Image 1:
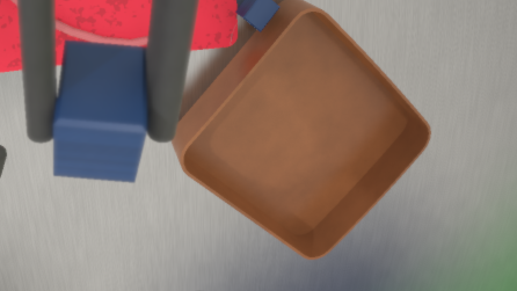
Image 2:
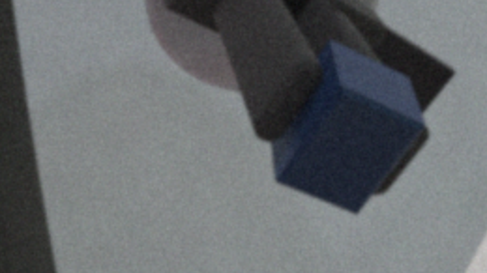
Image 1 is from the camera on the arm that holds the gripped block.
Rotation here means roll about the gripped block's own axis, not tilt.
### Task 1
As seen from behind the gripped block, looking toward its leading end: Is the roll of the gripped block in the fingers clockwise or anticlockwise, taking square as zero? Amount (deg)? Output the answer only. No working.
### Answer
5° clockwise
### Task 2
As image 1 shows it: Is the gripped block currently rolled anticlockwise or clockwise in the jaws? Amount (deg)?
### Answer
5° clockwise
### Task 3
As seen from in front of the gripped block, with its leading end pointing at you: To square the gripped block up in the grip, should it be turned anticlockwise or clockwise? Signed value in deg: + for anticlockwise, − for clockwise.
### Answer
-5
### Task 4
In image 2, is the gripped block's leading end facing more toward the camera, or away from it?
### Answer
Toward
